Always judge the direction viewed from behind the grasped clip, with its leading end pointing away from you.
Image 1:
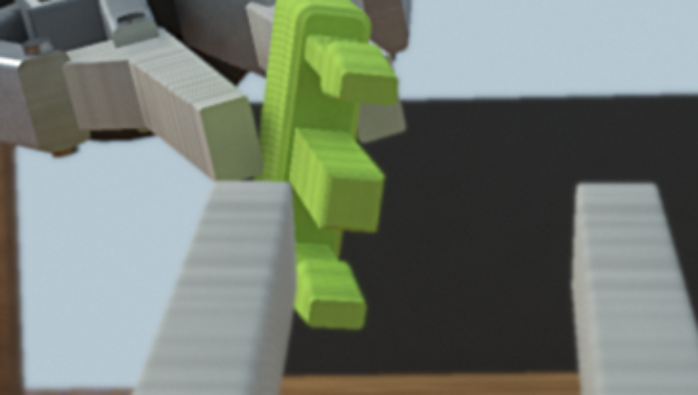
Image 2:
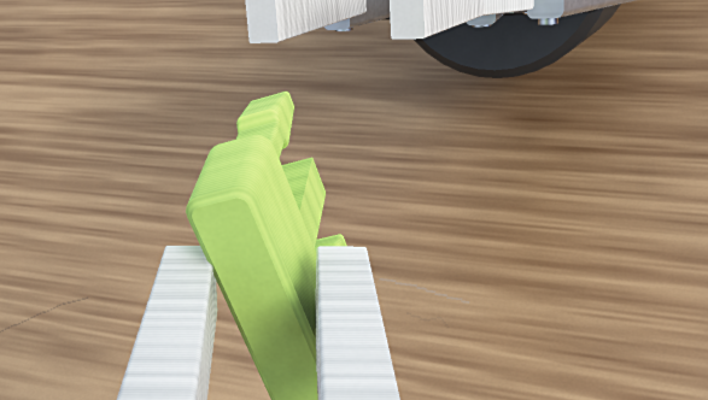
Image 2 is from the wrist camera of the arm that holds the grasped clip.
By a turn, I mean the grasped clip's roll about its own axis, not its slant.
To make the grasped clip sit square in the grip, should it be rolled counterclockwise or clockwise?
Clockwise
